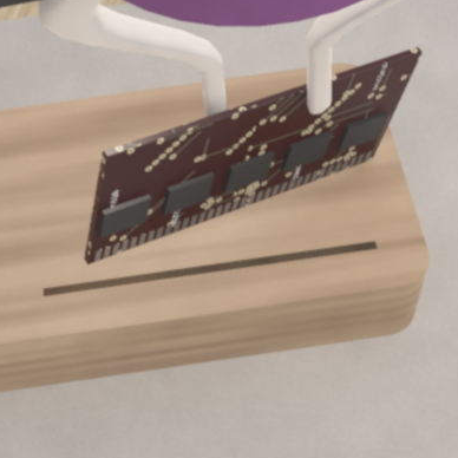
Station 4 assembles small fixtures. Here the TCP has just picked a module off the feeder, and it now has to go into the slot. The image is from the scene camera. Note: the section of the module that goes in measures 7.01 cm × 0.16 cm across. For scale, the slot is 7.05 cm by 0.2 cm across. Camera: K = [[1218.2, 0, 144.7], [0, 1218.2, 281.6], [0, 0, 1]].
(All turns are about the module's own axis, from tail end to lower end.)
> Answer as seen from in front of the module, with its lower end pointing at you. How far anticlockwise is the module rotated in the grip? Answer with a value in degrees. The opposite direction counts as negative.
-21
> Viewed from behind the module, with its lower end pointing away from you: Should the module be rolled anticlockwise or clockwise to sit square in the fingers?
Clockwise
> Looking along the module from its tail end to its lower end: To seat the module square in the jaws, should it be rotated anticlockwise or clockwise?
Clockwise
